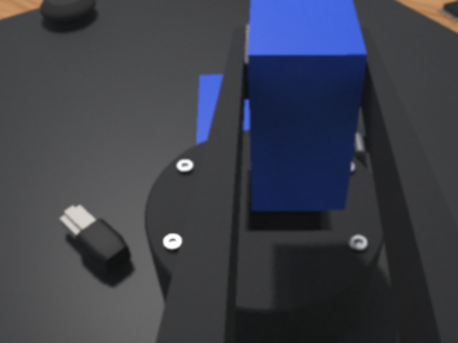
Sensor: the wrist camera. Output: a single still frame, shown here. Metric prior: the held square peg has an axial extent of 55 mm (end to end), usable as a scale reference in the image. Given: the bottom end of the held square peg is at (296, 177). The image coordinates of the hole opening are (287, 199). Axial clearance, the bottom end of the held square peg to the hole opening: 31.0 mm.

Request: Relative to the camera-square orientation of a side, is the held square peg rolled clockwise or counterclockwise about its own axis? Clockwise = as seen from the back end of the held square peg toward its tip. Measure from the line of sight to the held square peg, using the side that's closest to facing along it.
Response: counterclockwise

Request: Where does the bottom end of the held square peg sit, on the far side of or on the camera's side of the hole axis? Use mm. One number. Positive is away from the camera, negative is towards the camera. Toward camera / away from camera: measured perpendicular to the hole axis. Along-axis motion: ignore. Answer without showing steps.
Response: -18

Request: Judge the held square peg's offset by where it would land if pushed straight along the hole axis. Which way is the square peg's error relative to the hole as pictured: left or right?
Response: Right

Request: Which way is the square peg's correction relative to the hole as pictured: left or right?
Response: Left

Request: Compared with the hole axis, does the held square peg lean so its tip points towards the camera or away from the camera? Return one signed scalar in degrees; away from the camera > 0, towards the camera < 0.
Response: 1

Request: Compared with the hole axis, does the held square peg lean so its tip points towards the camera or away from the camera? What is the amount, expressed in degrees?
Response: 1° away
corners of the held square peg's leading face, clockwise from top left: (253, 146), (336, 146), (344, 209), (251, 210)
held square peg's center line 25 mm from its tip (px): (300, 115)
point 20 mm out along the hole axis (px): (289, 161)
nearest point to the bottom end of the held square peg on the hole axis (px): (290, 137)
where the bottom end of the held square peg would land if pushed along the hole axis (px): (293, 237)
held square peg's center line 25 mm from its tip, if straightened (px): (300, 114)
